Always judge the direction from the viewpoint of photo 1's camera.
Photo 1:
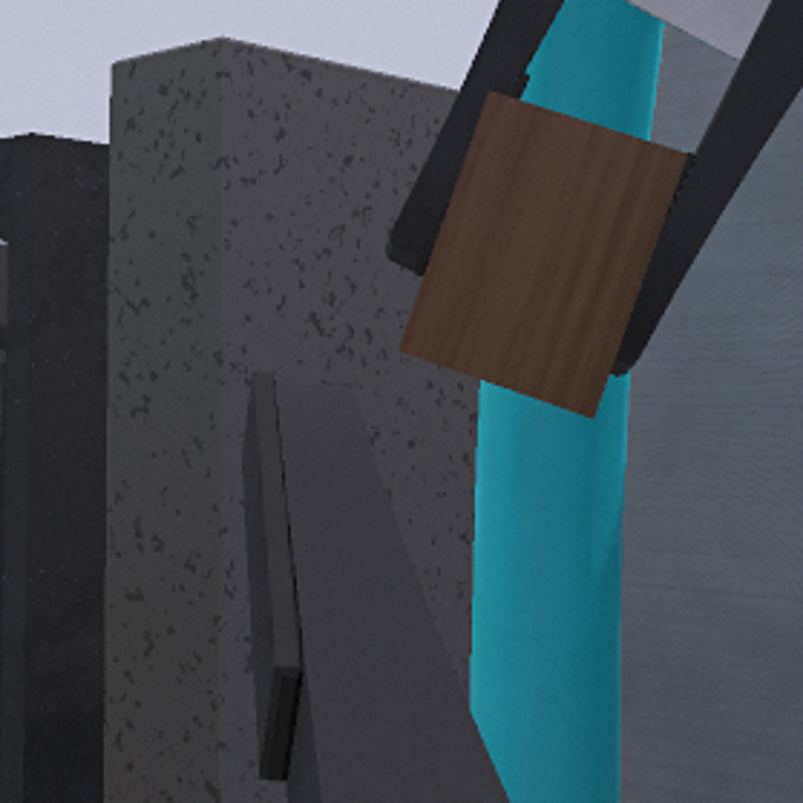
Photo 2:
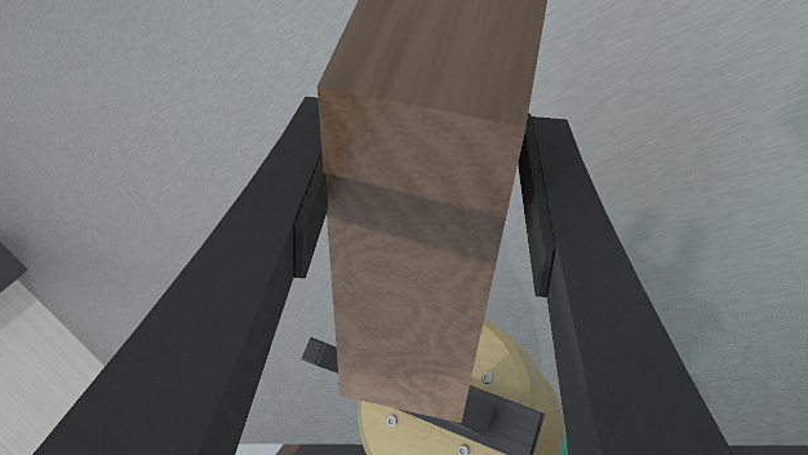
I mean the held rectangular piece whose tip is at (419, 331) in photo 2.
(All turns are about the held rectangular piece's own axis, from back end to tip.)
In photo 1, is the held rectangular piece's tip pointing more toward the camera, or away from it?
toward
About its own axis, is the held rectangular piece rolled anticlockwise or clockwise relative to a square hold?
anticlockwise
